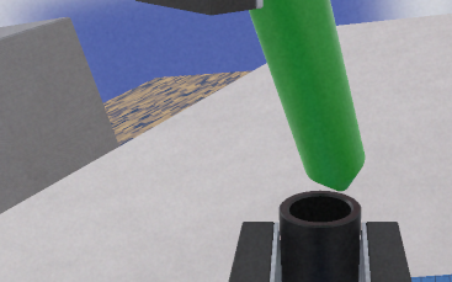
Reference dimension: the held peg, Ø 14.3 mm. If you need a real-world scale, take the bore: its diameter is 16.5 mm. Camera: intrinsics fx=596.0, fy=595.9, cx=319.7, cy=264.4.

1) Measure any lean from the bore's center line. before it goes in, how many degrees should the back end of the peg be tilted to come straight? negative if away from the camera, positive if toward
-25°
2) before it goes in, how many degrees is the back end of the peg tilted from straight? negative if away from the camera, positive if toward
+25°
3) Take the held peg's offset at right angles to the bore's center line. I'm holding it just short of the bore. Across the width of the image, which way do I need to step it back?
To the left.
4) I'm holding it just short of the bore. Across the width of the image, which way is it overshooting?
To the right.
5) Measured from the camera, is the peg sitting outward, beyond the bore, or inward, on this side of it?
Inward
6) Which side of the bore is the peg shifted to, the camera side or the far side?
The camera side, 10 mm.
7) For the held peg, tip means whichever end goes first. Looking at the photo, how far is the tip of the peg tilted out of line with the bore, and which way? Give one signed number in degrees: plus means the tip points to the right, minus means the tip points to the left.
12°
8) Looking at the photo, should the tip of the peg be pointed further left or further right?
It should be pointed further left.
